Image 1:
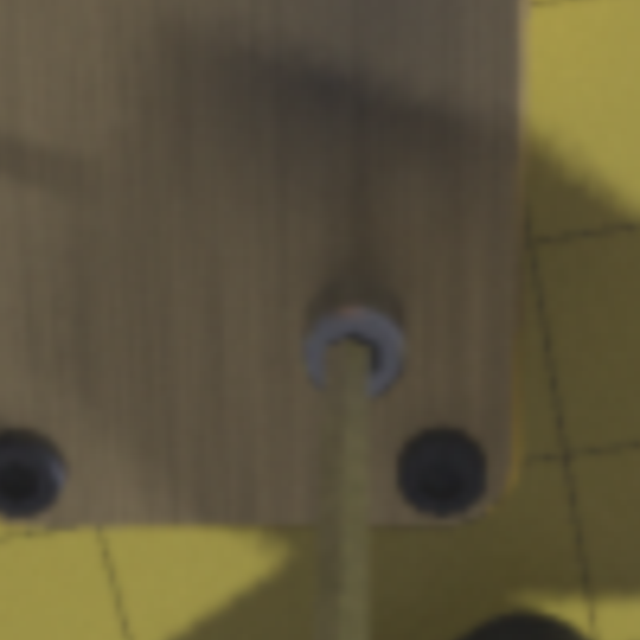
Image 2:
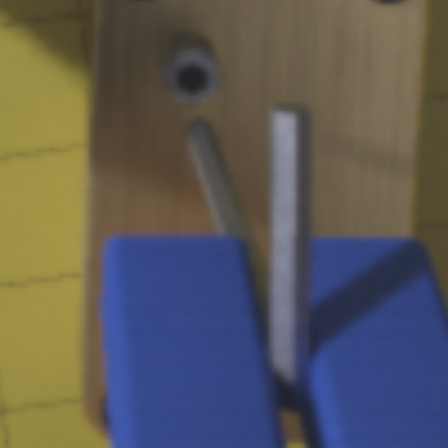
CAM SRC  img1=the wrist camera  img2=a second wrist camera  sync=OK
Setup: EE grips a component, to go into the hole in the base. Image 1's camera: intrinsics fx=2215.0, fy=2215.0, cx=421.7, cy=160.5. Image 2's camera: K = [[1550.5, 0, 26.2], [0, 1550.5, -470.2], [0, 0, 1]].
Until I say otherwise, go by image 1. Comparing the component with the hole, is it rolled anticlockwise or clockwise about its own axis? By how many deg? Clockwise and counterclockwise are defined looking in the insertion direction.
Unclear from this view: somewhere between 22 degrees clockwise and 13 degrees anticlockwise. I'd look again from closer, or from another side.
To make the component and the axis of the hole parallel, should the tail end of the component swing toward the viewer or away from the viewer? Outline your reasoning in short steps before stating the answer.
Tip at (347, 356)
20 mm back along its center line: (341, 592)
If it were straight, that would be at (337, 532)
The difference has a component of 64.9 px away from the viewer
At about 15.41 px/mm, that's 64.9 / 15.41 = 4.2 mm
Its tail end leans asin(4.2 / 20) = 12° that way, so its tip points toward the viewer
Final answer: Toward
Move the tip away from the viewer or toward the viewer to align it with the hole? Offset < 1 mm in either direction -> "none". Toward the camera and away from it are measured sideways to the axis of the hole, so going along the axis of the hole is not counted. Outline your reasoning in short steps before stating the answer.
Image 1: tip at (347, 356), hole at (353, 358)
Image 2: tip at (198, 130), hole at (192, 79)
Let g be the gap along the axis, d the offset away from image 1's camera, and s the offset to the right in image 1
s ≈ -0.4 mm
In image 1 it looks -0.1 mm out along the axis: 0.48 g + 0.88 d = -0.1
In image 2 it looks 5.5 mm out along the axis: 0.49 g - 0.83 d - 0.26 s = 5.5
Solving: g = 5.6 mm, d = -3.2 mm
Final answer: Away
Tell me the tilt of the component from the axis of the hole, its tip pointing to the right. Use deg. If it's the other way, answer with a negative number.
-1
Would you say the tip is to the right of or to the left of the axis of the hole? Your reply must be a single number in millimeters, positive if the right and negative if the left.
-0.4
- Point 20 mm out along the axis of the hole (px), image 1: (345, 524)
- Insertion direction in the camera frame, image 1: [-0.01, -0.40, 0.92]
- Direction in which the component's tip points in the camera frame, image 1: [-0.01, -0.58, 0.81]
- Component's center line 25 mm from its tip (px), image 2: (229, 214)
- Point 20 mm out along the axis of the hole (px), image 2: (214, 175)
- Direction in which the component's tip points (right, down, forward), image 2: [-0.01, 0.06, 1.00]
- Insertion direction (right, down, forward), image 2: [-0.01, -0.15, 0.99]
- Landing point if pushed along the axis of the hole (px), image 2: (193, 104)
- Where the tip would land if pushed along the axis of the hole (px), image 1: (349, 314)
